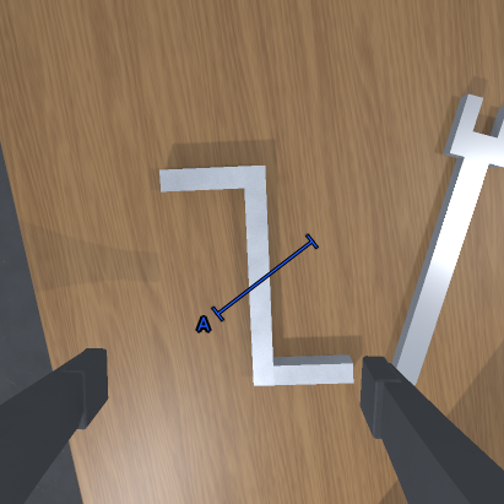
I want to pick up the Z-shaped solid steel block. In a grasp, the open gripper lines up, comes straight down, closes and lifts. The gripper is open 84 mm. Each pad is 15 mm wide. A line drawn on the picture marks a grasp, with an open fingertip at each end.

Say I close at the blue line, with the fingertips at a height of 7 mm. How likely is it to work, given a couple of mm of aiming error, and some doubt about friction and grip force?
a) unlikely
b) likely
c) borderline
b
